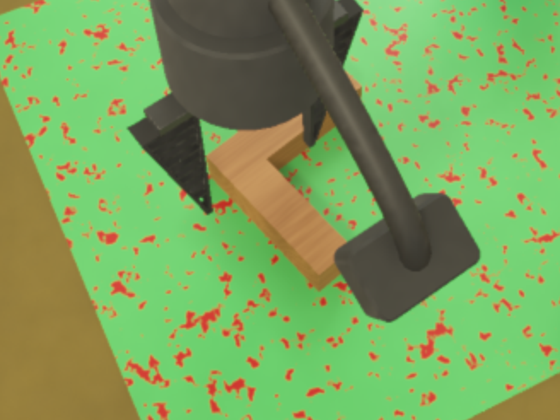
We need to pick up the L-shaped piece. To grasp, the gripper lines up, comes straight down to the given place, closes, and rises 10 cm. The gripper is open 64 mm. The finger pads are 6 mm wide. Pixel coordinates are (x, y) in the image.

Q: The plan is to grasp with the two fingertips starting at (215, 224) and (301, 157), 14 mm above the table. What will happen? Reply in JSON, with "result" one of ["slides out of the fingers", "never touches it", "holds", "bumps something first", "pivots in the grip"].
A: {"result": "holds"}
